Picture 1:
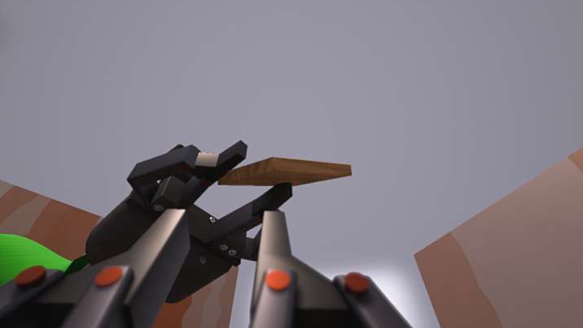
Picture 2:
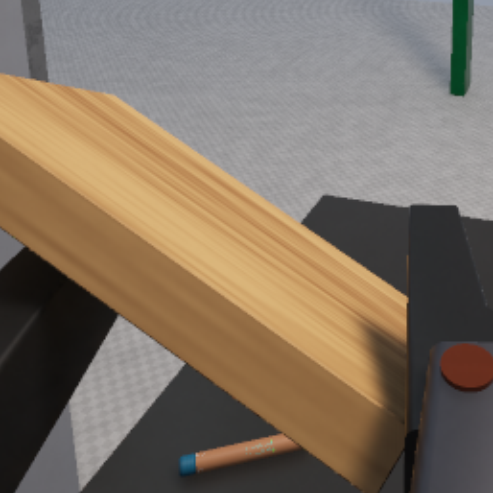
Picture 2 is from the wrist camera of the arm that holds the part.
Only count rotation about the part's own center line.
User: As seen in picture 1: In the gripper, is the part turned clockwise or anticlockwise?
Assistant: anticlockwise
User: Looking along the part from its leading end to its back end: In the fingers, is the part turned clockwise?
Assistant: no
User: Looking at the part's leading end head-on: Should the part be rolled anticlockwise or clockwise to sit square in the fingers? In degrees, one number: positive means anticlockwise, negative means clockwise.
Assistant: -32
